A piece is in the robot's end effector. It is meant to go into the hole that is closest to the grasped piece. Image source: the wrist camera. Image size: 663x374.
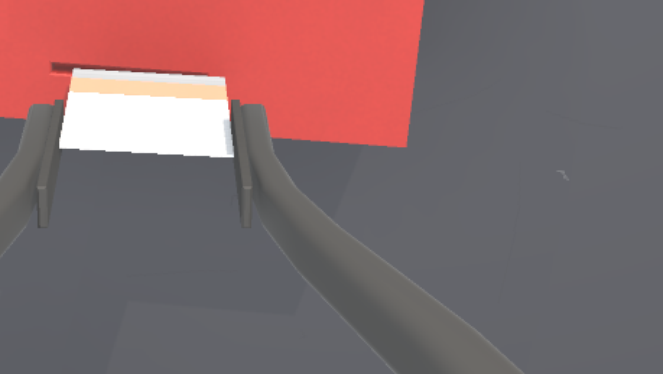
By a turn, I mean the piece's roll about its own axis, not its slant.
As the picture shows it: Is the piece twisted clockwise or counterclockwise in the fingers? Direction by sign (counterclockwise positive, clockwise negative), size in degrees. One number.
-3
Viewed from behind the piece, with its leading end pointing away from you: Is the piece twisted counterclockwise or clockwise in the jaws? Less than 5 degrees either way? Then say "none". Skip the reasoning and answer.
none
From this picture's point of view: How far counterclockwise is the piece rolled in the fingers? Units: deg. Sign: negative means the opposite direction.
-3
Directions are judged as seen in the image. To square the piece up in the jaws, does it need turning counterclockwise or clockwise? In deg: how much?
counterclockwise, 3 degrees
